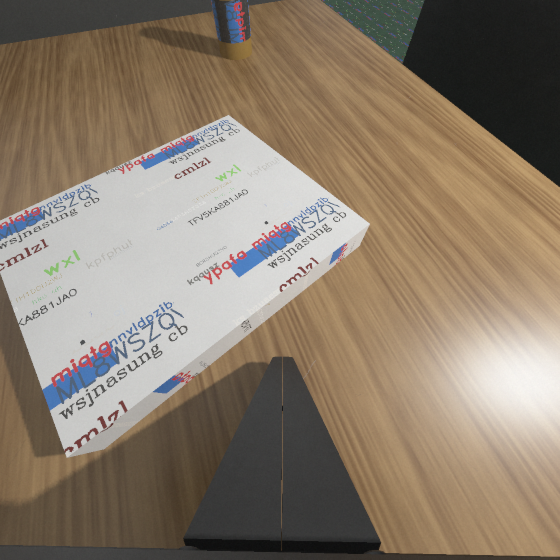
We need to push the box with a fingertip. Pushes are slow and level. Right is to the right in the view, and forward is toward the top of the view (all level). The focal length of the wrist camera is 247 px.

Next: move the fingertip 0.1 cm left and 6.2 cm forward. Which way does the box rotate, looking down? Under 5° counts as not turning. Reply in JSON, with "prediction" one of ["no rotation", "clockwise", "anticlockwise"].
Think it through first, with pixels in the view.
The push goes from (282, 360) to (280, 255).
In the view, it goes mostly up.
The center of mass is at (182, 237).
The push's line passes right of the center of mass.
Pushing up, right of the center of mass, turns it counterclockwise.
Answer: {"prediction": "anticlockwise"}
